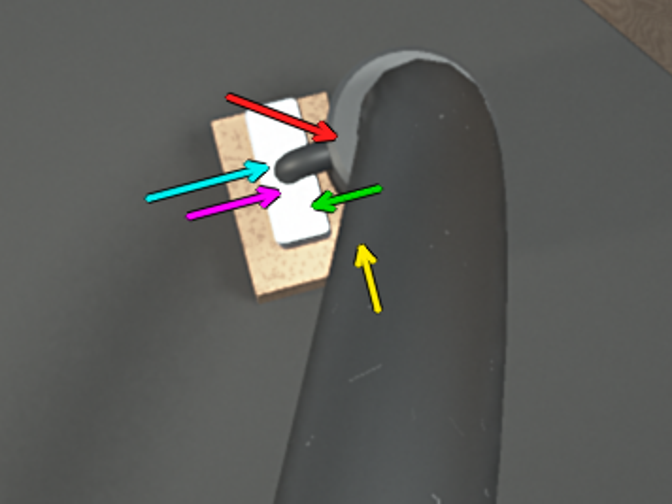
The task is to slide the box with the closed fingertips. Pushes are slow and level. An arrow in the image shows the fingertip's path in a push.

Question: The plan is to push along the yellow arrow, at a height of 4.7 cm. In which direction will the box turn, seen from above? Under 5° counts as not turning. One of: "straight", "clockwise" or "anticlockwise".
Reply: anticlockwise
